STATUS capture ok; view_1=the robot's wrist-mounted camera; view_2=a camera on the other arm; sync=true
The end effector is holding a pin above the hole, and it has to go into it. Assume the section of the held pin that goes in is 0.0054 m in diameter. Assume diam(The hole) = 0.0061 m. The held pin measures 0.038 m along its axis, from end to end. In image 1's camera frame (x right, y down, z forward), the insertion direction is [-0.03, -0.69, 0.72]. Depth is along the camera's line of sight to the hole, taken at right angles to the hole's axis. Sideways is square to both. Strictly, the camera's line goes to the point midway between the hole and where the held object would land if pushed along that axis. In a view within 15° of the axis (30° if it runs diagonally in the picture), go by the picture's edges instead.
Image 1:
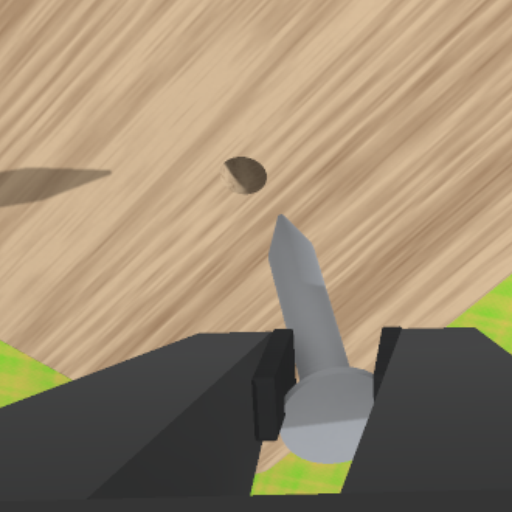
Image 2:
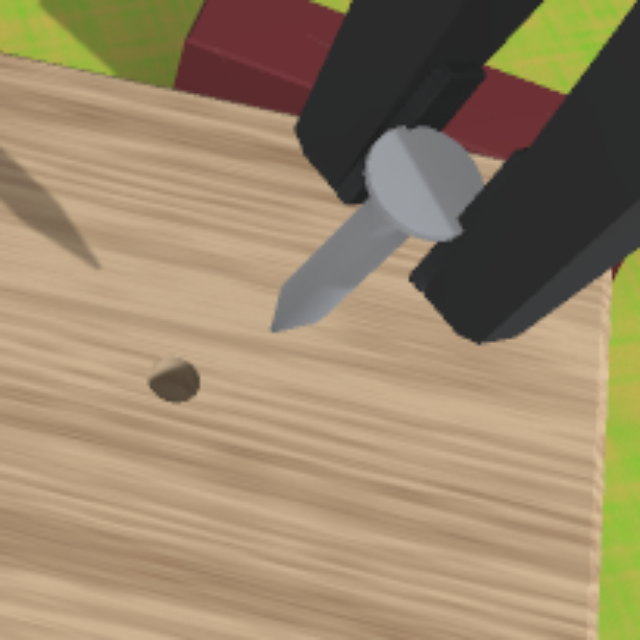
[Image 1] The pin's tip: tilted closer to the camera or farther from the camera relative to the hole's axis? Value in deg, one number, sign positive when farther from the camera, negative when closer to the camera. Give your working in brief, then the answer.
Tip at (280, 217)
30 mm back along its center line: (324, 371)
If it were straight, that would be at (260, 397)
The difference has a component of 27.5 px closer to the camera
At about 6.67 px/mm, that's 27.5 / 6.67 = 4.1 mm
Its tail end leans asin(4.1 / 30) = 8° that way, so its tip points farther from the camera
=> 8

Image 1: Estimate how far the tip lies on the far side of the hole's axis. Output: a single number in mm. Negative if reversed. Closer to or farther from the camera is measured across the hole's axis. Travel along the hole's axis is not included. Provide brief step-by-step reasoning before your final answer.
Image 1: tip at (280, 217), hole at (243, 175)
Image 2: tip at (273, 329), hole at (173, 379)
Let g be the gap along the axis, d the offset away from image 1's camera, and s the offset to the right in image 1
s ≈ 5.2 mm
In image 1 it looks 4.1 mm out along the axis: 0.62 g + 0.78 d - 0.02 s = 4.1
In image 2 it looks 8.5 mm out along the axis: 0.53 g - 0.51 d - 0.68 s = 8.5
Solving: g = 15.8 mm, d = -7.2 mm
=> -7.2

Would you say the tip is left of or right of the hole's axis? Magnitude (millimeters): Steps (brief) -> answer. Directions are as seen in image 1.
Tip at (280, 217), hole at (243, 175)
Gap along the axis ≈ 15.8 mm
Pushed straight in, it lands at (289, 137)
Its miss has a component of 41.6 px right
Scale that way ≈ 7.94 px/mm
Offset = 41.6 / 7.94 = 5.2 mm
=> 5.2 mm right

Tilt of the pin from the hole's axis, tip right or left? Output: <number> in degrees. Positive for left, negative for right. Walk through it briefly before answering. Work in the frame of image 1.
Tip at (280, 217)
30 mm back along its center line: (324, 371)
If it were straight, that would be at (260, 397)
The difference has a component of 59.2 px right
At about 9.58 px/mm, that's 59.2 / 9.58 = 6.2 mm
Its tail end leans asin(6.2 / 30) = 12° that way, so its tip points left
=> 12
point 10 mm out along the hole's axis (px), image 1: (235, 225)
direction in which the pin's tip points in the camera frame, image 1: [-0.26, -0.60, 0.76]
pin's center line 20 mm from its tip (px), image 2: (349, 255)
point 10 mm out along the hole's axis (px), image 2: (186, 333)
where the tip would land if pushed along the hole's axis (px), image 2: (249, 402)
